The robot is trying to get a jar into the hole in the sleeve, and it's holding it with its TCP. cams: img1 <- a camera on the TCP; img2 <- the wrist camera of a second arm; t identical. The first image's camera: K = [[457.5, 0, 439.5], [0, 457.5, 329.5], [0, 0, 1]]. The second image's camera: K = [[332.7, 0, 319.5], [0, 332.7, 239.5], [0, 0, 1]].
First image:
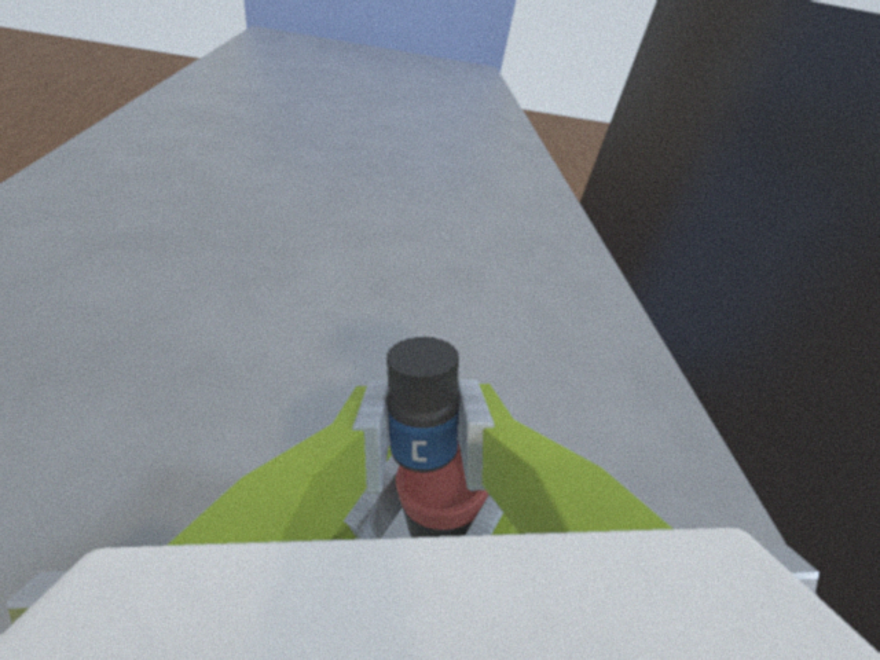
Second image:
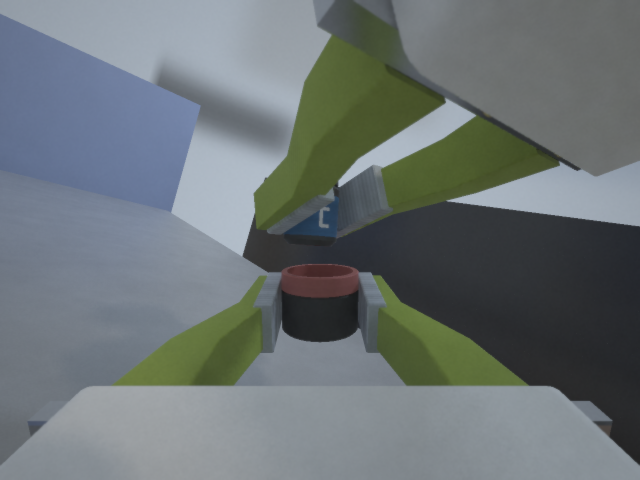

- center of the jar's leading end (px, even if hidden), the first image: (424, 451)
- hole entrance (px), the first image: (443, 472)
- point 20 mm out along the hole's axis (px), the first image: (436, 429)
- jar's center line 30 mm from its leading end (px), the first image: (423, 372)
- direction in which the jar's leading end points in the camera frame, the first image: [-0.01, 0.86, 0.51]
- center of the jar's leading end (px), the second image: (309, 245)
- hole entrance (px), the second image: (319, 270)
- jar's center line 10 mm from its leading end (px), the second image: (311, 219)
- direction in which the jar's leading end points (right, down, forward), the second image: [-0.06, 1.00, -0.03]
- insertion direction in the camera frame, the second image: [0.00, 1.00, 0.10]
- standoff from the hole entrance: 10.5 mm
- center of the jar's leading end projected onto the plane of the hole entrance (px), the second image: (309, 271)
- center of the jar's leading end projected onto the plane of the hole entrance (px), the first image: (428, 473)

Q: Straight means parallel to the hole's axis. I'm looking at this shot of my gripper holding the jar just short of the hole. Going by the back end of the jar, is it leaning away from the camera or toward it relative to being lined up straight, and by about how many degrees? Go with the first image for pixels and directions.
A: Away from the camera, 3°

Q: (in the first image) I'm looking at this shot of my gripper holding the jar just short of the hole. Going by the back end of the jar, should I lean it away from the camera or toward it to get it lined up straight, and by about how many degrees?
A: Toward the camera, 3°

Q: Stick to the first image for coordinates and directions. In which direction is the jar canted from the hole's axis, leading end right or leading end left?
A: left

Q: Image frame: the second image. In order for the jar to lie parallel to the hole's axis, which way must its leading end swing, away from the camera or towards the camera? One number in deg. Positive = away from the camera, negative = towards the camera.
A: +7

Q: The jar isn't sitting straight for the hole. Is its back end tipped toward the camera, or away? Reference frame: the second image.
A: Away
